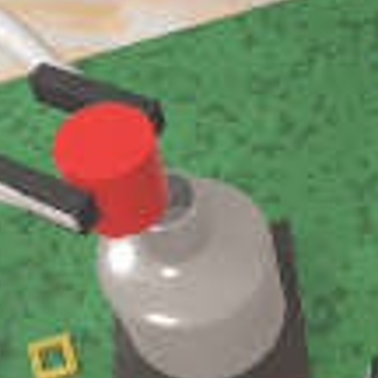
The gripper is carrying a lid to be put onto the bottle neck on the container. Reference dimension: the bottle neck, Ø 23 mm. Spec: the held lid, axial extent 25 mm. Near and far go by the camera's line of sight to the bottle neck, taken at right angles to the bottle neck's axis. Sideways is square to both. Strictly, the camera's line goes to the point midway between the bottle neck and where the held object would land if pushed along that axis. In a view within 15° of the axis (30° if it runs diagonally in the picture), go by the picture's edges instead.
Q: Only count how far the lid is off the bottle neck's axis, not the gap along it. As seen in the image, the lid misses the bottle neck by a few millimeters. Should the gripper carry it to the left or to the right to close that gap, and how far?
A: To the right, 11.6 mm
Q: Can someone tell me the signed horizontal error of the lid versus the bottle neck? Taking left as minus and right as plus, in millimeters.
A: -11.6 mm
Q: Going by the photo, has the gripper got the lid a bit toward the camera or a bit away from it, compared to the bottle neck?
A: A bit toward the camera, 3.6 mm.
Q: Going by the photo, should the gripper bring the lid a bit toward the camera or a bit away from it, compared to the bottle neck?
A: A bit away from the camera, 3.6 mm.
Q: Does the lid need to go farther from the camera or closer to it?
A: Farther from the camera, by 3.6 mm.
